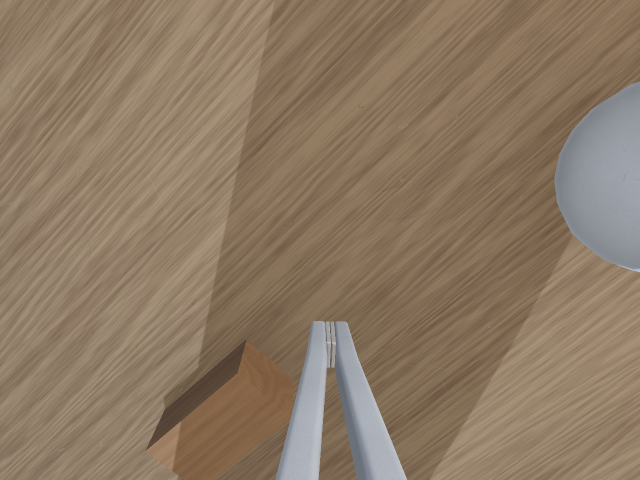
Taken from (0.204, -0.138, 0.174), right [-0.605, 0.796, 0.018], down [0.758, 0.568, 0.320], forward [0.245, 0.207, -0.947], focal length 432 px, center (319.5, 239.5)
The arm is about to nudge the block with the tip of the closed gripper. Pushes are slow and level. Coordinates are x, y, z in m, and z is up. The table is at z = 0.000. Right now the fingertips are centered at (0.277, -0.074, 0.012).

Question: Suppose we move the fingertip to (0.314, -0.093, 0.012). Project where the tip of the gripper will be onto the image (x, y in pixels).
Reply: (244, 370)

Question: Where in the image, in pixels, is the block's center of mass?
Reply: (223, 413)

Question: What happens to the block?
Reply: It slides, and turns counterclockwise by about 15° (seen from above).

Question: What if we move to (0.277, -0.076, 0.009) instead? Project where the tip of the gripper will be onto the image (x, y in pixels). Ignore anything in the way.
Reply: (325, 327)

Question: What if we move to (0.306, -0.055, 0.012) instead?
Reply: (322, 401)

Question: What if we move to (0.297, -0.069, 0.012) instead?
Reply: (310, 370)
